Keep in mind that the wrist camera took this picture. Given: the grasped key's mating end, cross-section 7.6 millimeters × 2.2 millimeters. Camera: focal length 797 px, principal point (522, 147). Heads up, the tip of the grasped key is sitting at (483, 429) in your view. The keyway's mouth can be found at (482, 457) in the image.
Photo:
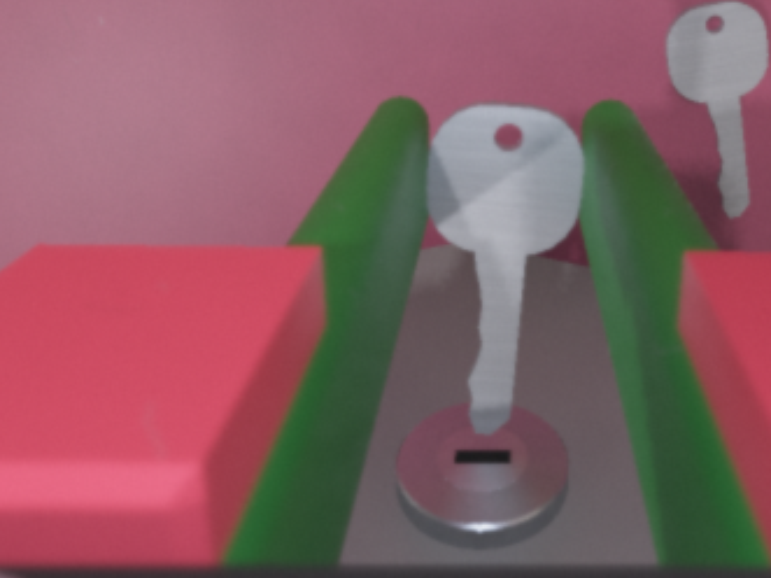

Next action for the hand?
Tilt the grasped key's back end 4 deg to the left and 6 deg nearer to the camera, pivoting on its tip. Shift the grasped key 3.2 mm nearer to the camera. Then push it straight in.

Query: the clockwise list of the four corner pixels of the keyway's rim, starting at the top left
(455, 449), (510, 450), (510, 464), (454, 464)

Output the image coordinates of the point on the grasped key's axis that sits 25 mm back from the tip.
(496, 279)

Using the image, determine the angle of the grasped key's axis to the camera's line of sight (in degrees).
55

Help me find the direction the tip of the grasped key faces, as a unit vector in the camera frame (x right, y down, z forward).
[-0.09, 0.96, 0.26]

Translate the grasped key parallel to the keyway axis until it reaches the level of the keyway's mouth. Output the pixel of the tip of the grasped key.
(483, 442)

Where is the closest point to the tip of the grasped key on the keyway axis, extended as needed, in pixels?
(482, 444)
